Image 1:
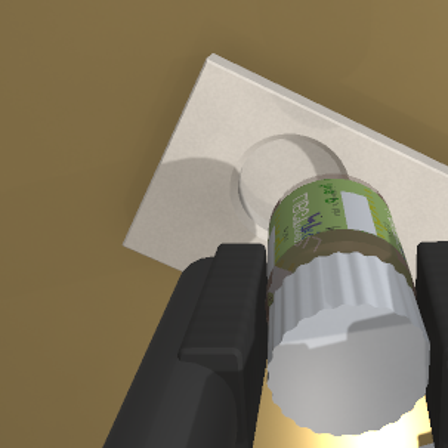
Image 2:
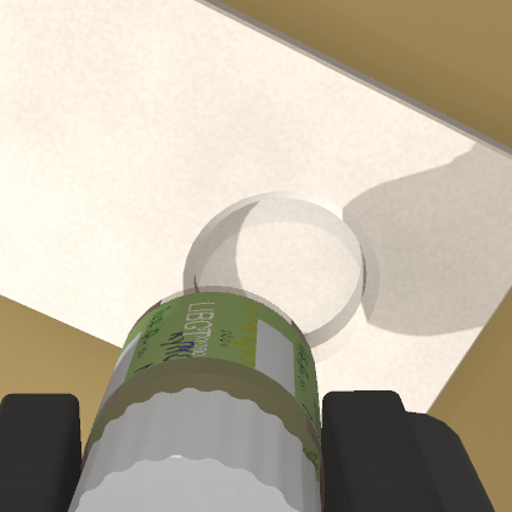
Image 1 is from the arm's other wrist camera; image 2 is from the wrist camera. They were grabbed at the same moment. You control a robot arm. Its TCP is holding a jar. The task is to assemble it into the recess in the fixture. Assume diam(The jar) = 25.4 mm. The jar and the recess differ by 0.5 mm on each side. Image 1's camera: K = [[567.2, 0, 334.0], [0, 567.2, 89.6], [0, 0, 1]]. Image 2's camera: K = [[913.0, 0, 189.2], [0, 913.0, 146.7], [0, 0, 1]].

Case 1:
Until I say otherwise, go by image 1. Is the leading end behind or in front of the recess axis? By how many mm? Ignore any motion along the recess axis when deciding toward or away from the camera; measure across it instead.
3 mm in front

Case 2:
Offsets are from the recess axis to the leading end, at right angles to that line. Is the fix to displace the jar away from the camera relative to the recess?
Yes

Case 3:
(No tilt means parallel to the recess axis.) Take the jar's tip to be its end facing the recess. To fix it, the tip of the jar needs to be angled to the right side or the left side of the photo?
It needs to be angled to the right side.

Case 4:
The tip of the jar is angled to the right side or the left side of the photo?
It is angled to the left side.

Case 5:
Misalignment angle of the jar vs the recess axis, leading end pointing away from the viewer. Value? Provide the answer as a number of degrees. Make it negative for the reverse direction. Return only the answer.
-4

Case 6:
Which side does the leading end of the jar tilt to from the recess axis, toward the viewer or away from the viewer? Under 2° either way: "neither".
Toward

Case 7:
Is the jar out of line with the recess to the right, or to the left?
right

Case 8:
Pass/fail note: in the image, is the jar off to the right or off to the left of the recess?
Off to the right
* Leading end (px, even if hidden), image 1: (329, 223)
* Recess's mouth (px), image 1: (290, 191)
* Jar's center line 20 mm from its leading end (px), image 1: (338, 285)
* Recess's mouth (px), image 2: (281, 283)
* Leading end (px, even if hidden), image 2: (217, 371)
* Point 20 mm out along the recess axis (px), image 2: (295, 351)
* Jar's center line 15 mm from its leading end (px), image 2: (209, 432)
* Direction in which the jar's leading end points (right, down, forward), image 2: [0.10, -0.23, 0.97]
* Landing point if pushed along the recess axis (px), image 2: (214, 296)
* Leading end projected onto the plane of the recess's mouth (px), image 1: (331, 182)
